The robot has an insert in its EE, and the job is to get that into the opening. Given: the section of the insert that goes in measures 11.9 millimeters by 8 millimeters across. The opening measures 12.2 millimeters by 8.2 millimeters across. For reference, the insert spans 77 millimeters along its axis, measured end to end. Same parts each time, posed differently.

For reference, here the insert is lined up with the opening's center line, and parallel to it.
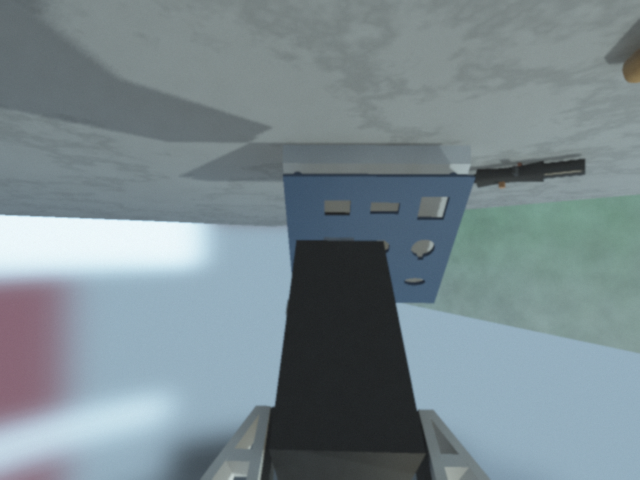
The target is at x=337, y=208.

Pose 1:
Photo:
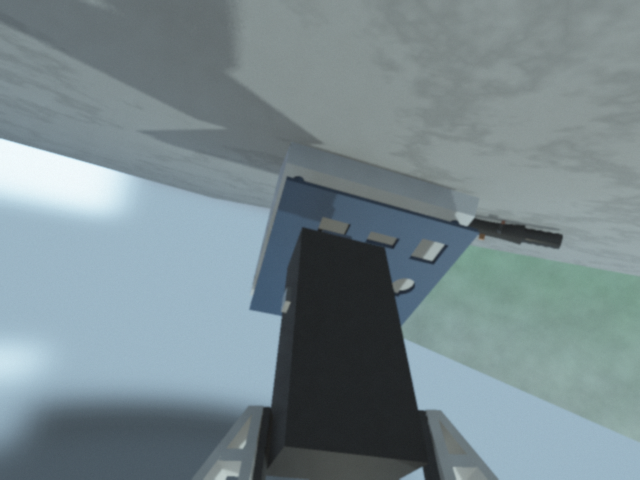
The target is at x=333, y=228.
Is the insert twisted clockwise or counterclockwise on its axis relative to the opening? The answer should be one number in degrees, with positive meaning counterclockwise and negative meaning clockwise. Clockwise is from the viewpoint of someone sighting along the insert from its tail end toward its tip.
0
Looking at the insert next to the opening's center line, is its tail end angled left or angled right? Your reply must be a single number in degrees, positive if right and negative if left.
0
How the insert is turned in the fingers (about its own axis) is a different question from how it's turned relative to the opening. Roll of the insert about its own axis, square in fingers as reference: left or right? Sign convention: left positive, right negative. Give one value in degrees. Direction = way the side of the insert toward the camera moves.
-18

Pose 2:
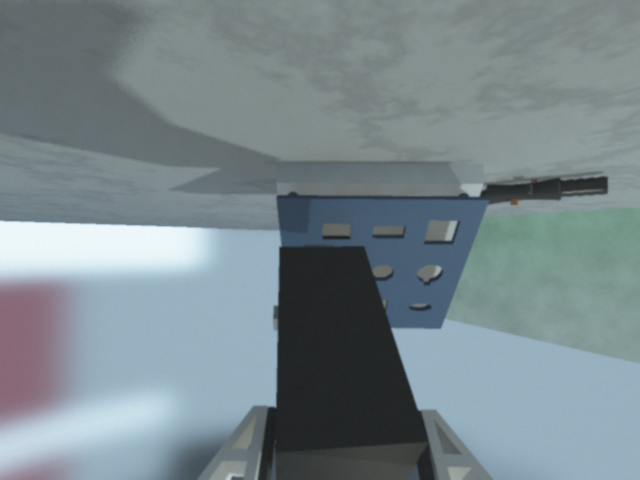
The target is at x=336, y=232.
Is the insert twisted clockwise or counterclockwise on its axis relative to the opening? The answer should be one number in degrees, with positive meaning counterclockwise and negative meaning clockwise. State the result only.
-4
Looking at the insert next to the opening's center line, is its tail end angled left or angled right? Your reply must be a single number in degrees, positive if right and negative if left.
7
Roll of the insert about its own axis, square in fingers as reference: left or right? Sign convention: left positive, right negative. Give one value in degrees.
-4

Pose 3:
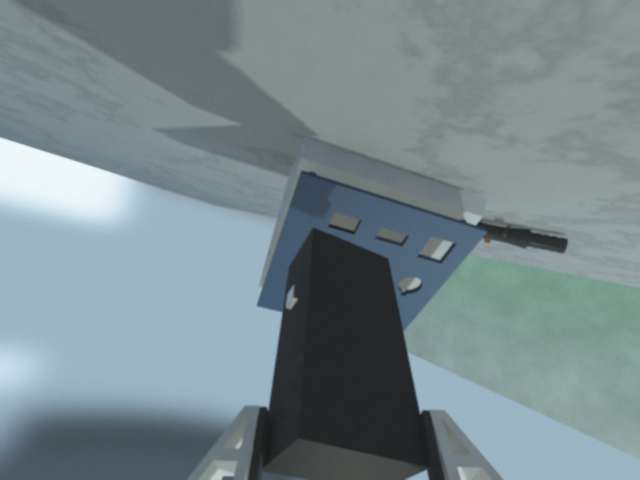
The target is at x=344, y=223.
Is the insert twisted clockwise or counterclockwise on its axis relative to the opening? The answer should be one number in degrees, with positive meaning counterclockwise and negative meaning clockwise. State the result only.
-8
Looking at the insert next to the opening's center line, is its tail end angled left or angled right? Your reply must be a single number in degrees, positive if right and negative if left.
0
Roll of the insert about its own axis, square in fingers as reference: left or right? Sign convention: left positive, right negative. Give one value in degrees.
-27

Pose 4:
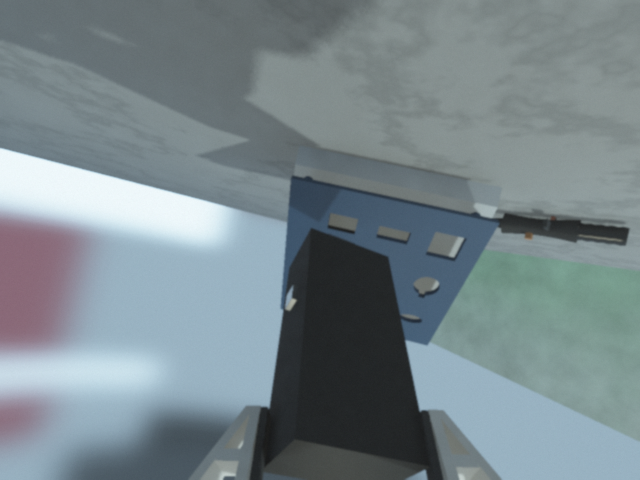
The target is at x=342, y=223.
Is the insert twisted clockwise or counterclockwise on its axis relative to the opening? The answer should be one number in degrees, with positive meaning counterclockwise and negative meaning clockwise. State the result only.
-17
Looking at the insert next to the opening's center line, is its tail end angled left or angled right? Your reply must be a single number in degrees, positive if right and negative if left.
10
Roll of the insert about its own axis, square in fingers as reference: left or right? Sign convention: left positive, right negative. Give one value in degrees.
-25

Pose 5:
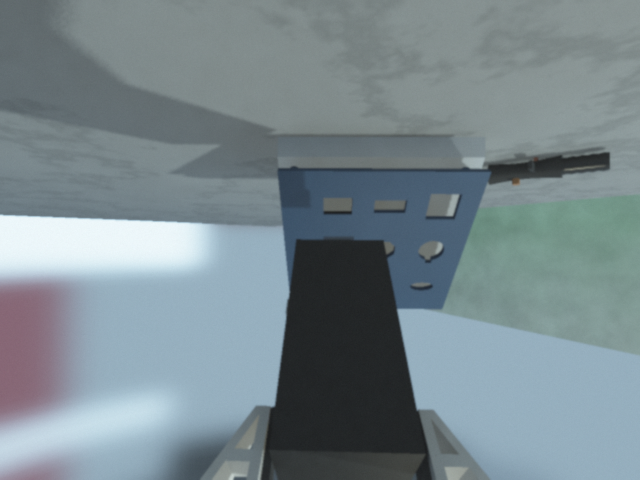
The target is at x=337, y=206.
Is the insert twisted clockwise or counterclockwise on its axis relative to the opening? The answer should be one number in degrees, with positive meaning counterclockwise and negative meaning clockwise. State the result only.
0
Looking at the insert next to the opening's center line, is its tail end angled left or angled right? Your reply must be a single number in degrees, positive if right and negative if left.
0
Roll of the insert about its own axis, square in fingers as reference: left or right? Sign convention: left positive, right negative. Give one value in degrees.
0

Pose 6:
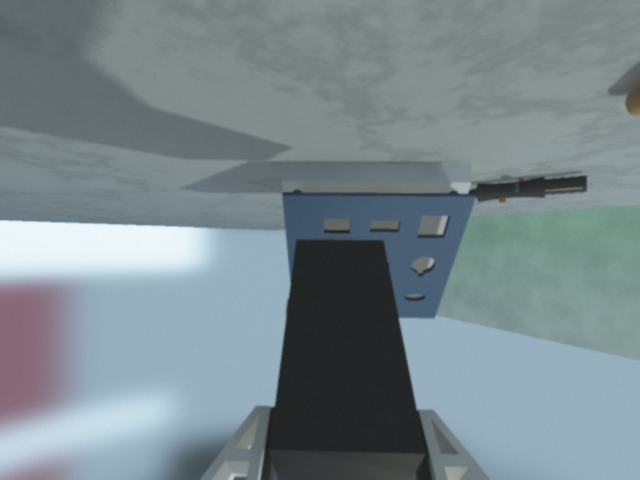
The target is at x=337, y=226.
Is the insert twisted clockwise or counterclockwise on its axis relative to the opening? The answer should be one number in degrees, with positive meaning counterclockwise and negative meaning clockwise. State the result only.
0
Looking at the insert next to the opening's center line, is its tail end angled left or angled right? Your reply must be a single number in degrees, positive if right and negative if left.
0
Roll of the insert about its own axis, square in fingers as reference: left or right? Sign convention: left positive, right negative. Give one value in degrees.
0

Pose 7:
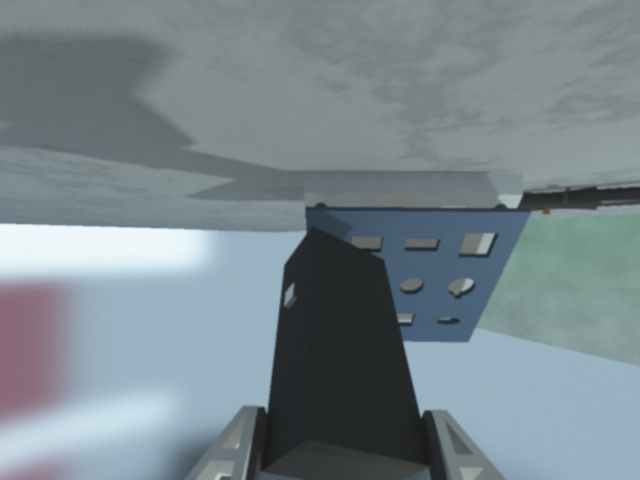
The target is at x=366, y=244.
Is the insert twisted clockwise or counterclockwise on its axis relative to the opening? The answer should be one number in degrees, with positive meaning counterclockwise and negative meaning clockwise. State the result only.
-31
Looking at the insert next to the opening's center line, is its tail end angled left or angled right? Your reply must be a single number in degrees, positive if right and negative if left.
2
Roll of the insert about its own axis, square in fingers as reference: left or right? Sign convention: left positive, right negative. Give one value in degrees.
-31
